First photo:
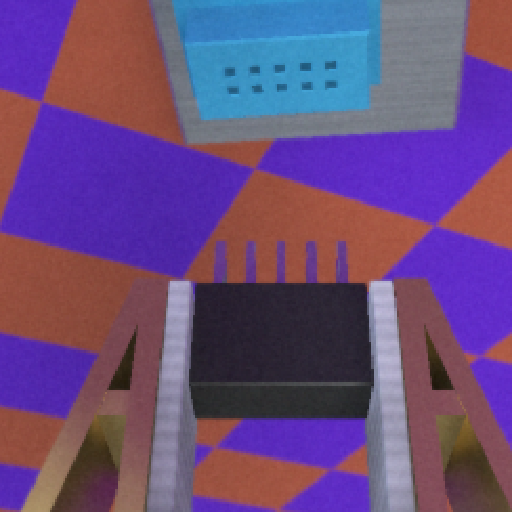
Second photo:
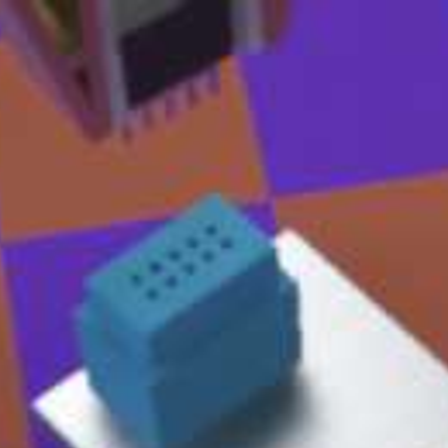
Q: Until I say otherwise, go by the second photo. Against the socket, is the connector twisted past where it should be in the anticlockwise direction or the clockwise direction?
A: clockwise
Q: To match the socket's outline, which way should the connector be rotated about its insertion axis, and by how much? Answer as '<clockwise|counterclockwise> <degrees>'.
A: counterclockwise 5
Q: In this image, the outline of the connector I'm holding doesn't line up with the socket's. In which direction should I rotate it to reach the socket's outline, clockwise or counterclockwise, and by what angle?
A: Counterclockwise, 5°.
